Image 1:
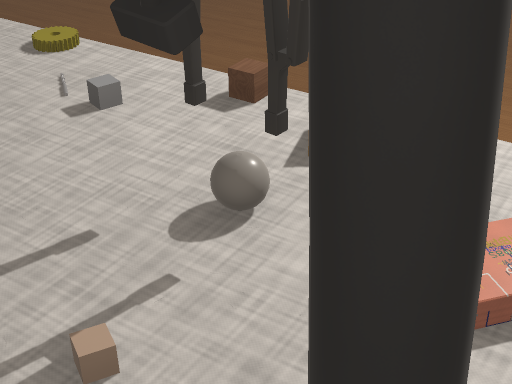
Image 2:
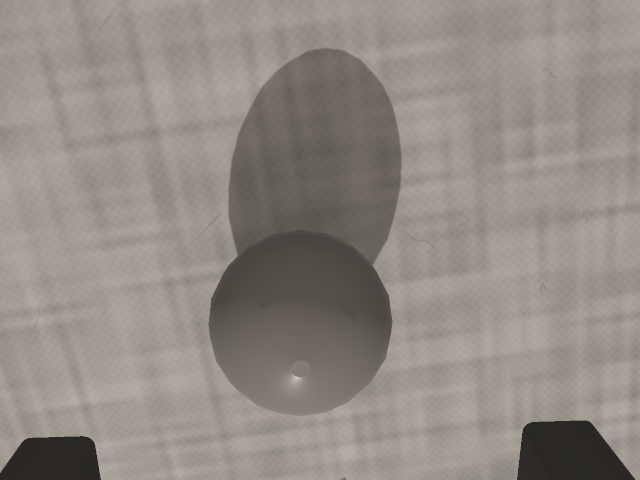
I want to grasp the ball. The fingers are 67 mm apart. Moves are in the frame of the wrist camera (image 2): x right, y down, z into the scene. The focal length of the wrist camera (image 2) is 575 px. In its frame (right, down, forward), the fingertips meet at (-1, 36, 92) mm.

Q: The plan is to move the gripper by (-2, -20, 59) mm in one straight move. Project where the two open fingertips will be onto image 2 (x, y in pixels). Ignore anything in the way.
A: (179, 305) and (434, 298)

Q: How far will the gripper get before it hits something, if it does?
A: All the way

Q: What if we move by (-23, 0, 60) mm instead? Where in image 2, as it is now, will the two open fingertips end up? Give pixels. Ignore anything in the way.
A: (100, 379) and (355, 372)

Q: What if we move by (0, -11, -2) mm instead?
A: (95, 408) and (522, 395)

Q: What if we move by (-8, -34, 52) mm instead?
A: (146, 249) and (414, 243)

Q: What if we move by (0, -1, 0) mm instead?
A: (100, 465) and (518, 451)
